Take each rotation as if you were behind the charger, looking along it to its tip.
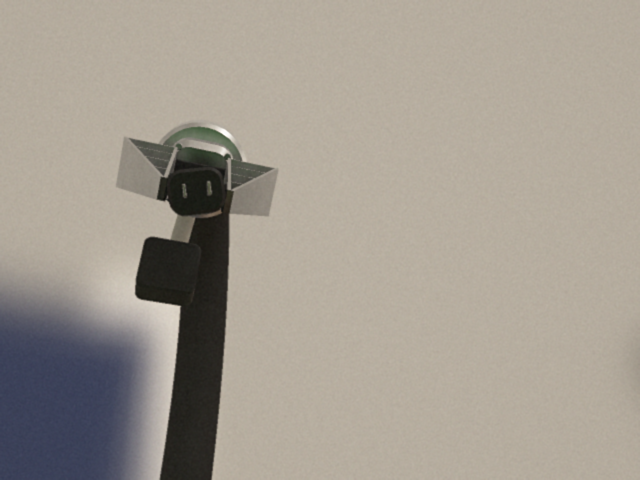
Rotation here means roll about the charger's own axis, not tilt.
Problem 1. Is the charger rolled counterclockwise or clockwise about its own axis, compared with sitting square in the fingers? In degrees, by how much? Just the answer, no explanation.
clockwise, 18 degrees
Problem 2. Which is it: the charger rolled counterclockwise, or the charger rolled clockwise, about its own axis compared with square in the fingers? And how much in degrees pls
clockwise, 18 degrees
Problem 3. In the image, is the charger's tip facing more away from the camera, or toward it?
toward
